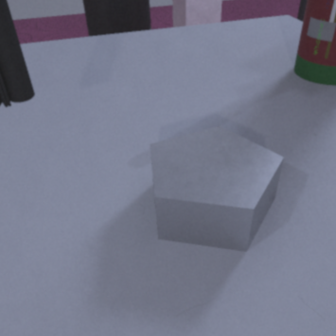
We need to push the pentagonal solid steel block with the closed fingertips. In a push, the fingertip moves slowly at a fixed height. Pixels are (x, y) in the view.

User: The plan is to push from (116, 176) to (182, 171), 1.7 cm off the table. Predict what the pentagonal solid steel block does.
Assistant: It slides, and turns clockwise by about 15° (seen from above).
